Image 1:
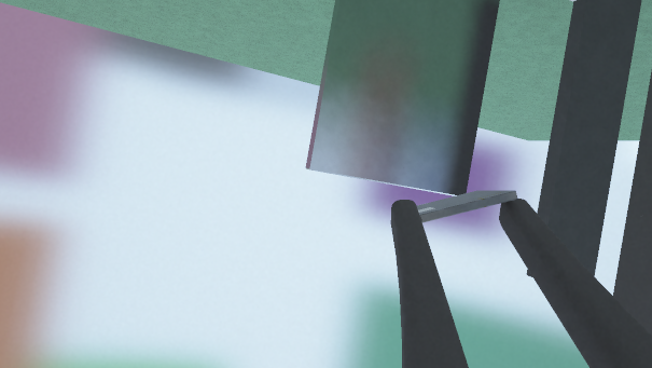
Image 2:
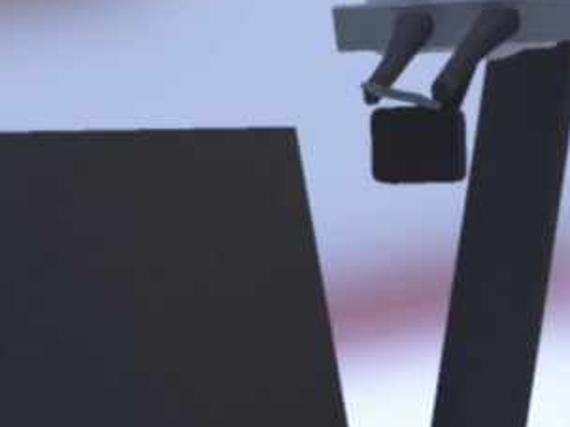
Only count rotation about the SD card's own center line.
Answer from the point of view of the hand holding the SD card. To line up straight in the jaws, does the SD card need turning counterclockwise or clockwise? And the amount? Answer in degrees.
13.5° clockwise

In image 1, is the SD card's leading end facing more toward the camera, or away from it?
away

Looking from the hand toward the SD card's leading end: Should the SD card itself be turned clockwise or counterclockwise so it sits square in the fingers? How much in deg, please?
13.5° clockwise

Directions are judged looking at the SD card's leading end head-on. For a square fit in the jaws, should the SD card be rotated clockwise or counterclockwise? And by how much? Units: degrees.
13.5° counterclockwise

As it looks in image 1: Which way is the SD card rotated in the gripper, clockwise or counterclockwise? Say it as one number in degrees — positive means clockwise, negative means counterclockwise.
-13.5
